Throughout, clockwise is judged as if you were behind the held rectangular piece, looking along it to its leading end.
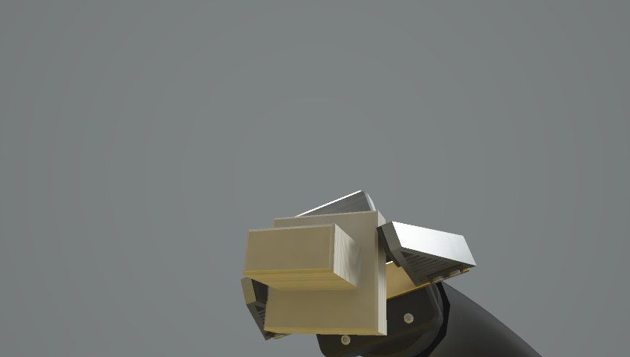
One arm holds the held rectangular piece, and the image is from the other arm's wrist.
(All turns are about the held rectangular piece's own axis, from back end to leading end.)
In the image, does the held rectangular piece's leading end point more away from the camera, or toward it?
Toward
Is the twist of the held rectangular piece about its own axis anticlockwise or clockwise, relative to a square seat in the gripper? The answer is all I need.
Anticlockwise
